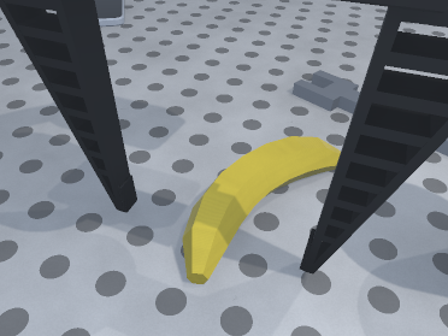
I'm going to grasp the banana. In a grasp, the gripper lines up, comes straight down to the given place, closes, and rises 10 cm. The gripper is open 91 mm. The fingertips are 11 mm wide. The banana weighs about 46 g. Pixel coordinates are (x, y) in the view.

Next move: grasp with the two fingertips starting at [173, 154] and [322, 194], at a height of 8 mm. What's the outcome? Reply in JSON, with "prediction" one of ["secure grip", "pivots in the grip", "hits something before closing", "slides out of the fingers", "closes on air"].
{"prediction": "secure grip"}
